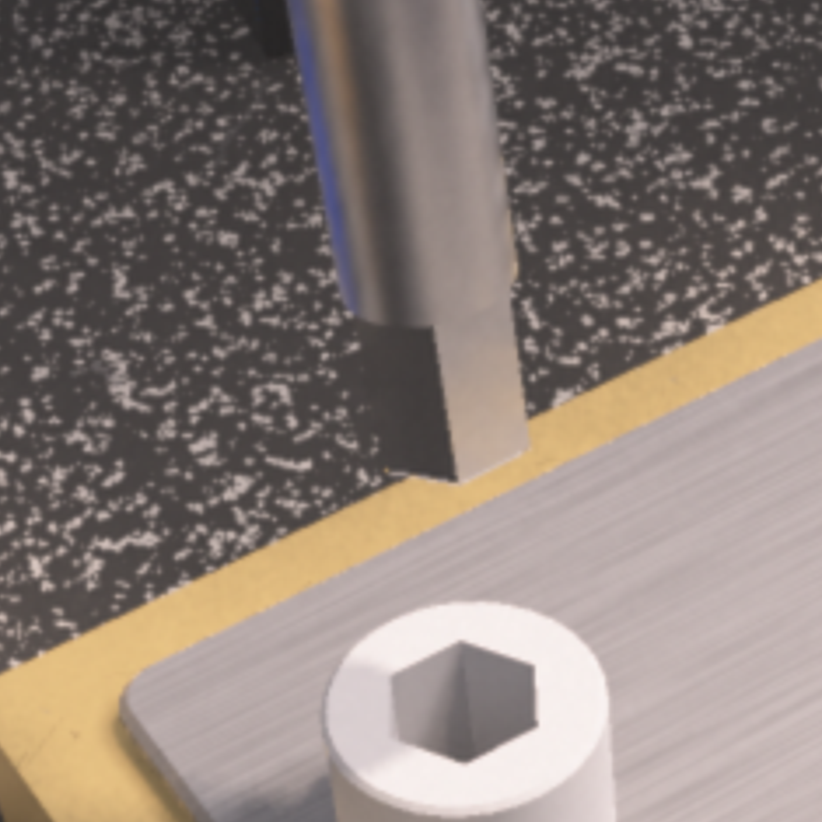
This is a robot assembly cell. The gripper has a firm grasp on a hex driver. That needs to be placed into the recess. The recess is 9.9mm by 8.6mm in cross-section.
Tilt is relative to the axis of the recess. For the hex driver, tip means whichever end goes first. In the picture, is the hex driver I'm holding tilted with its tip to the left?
No
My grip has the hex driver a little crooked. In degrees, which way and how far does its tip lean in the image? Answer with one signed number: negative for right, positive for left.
-2°
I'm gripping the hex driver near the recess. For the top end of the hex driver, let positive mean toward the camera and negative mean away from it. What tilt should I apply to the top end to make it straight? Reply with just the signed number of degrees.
9
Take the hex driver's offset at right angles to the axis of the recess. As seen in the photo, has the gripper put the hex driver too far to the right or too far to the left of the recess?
It has put it too far to the right.
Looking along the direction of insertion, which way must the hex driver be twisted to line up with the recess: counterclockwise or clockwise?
clockwise
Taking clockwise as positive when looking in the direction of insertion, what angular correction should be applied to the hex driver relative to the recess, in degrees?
4°
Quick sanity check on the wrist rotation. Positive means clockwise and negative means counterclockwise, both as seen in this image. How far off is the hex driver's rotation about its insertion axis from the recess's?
-4°
